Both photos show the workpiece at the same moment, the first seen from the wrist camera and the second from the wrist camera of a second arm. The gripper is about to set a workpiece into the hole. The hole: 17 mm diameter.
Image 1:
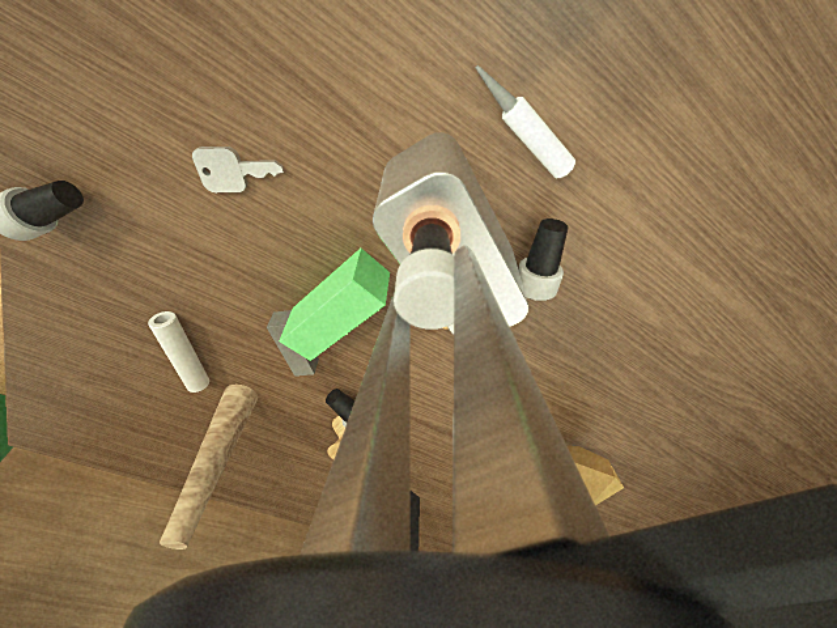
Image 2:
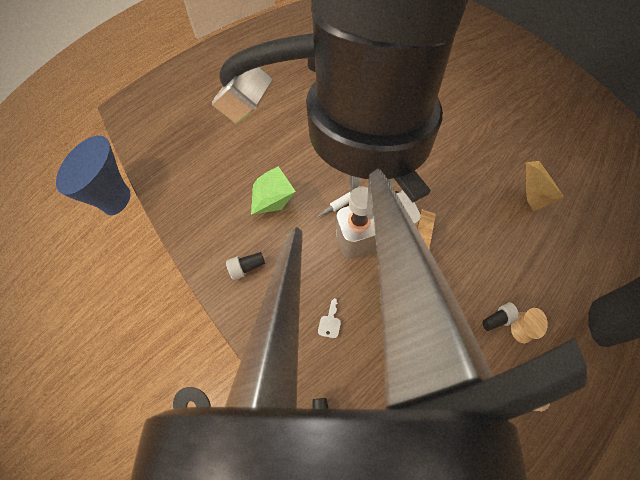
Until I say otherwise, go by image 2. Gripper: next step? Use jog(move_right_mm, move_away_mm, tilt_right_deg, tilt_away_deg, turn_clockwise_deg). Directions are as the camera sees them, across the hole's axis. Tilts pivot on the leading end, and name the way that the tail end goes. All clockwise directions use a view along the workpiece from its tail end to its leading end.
jog(0.0, 0.0, 0, 0, 0)
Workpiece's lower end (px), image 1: (431, 239)
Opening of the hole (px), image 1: (431, 237)
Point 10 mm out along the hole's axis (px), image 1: (431, 251)
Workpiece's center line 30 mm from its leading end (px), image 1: (431, 286)
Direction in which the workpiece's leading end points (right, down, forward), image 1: [0.03, -0.66, 0.75]
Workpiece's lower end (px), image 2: (359, 218)
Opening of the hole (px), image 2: (359, 218)
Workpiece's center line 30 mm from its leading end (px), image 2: (362, 202)
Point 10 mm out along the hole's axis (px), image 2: (360, 214)
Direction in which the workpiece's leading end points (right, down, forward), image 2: [0.03, 0.42, 0.90]
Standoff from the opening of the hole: 1.6 mm
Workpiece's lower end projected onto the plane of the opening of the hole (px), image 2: (359, 219)
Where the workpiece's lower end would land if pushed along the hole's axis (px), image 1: (431, 237)
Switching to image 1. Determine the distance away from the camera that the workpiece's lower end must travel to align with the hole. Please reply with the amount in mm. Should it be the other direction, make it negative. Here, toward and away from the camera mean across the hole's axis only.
0.0
